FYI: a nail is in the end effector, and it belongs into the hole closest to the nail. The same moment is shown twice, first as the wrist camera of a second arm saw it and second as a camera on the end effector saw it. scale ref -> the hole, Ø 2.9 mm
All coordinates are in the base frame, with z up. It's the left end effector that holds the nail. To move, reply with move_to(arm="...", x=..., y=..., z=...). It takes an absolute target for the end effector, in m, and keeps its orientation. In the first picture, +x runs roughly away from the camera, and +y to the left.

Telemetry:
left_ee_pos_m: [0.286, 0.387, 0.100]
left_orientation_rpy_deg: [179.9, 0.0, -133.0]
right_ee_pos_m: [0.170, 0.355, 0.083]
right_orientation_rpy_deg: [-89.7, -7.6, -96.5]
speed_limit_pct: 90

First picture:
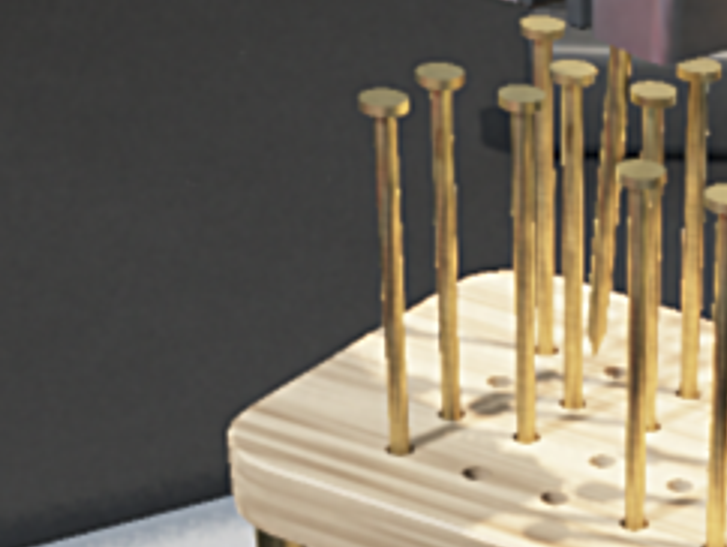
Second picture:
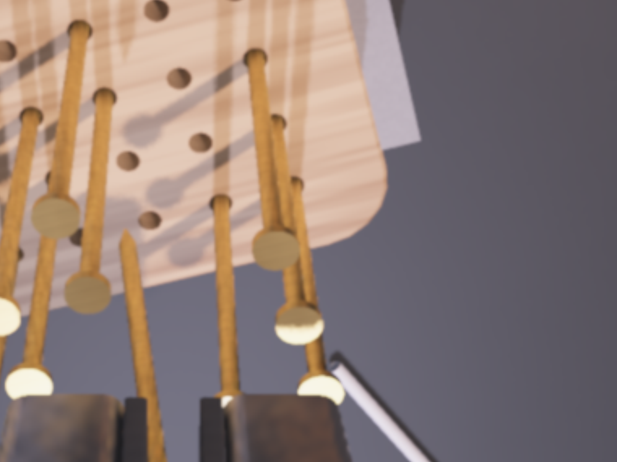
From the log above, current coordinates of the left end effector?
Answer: [0.286, 0.387, 0.100]
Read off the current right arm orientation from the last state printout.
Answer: [-89.7, -7.6, -96.5]
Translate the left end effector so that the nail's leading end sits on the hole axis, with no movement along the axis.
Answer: move_to(arm="left", x=0.287, y=0.386, z=0.100)
